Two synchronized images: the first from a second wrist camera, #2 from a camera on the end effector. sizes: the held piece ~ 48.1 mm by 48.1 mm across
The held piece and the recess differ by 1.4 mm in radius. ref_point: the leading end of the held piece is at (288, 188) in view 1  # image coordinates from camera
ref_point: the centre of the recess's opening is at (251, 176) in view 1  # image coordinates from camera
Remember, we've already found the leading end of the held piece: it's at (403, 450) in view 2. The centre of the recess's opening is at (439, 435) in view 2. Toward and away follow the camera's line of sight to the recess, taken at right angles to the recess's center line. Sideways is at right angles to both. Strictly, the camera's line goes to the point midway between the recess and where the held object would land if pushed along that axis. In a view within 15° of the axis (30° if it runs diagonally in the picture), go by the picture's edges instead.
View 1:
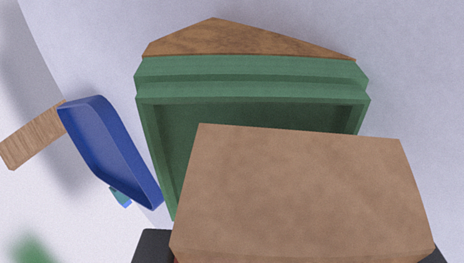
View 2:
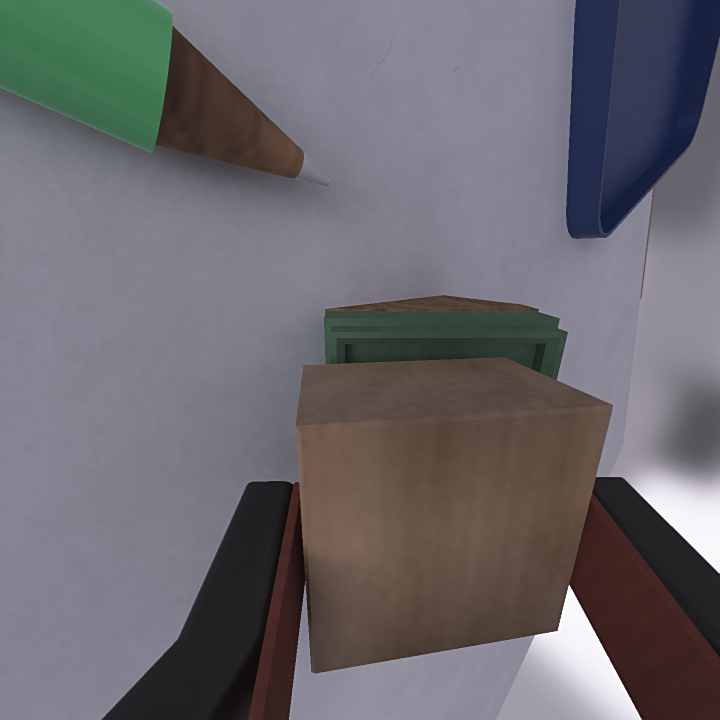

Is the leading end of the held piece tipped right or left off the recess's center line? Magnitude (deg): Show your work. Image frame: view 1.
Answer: Leading end at (288, 188)
20 mm back along its center line: (289, 253)
If it were straight, that would be at (299, 251)
The difference has a component of 9.9 px left
At about 3.98 px/mm, that's 9.9 / 3.98 = 2.5 mm
Its back end leans asin(2.5 / 20) = 7° that way, so its leading end points right
Final answer: right, 7°

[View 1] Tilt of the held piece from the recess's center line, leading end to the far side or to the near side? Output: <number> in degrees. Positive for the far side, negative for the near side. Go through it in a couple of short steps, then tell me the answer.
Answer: Leading end at (288, 188)
20 mm back along its center line: (289, 253)
If it were straight, that would be at (299, 251)
The difference has a component of 0.8 px to the far side
At about 1.35 px/mm, that's 0.8 / 1.35 = 0.6 mm
Its back end leans asin(0.6 / 20) = 2° that way, so its leading end points to the near side
Final answer: -2

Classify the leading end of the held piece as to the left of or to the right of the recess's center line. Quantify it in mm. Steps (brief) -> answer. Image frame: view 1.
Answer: Leading end at (288, 188), recess at (251, 176)
Gap along the axis ≈ 5.3 mm
Pushed straight in, it lands at (285, 174)
Its miss has a component of 34.7 px right
Scale that way ≈ 3.3 px/mm
Offset = 34.7 / 3.3 = 10.5 mm
Final answer: right, 10.5 mm

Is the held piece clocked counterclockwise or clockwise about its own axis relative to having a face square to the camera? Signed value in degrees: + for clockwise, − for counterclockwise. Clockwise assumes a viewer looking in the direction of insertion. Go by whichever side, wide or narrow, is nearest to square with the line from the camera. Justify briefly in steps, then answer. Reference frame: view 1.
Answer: Across its leading end, its midline runs from (208, 181) to (361, 191)
Square to the camera, that would run from (211, 190) to (366, 182)
So it's rolled about 12° clockwise
Final answer: +12
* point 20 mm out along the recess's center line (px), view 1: (256, 237)
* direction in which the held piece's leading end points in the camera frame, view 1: [0.10, -0.70, 0.70]
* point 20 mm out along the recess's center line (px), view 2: (465, 489)
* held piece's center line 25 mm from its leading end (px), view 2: (442, 528)
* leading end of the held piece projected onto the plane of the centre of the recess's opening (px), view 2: (400, 438)
